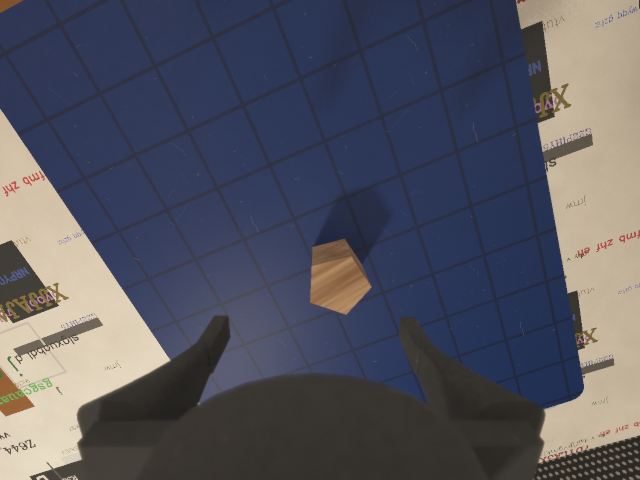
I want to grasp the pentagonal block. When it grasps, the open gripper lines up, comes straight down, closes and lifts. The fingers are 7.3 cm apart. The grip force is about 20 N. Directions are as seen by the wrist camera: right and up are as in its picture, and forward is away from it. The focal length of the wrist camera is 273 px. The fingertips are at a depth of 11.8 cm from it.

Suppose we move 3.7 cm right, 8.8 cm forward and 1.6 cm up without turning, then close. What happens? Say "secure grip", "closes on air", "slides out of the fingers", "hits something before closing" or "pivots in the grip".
hits something before closing
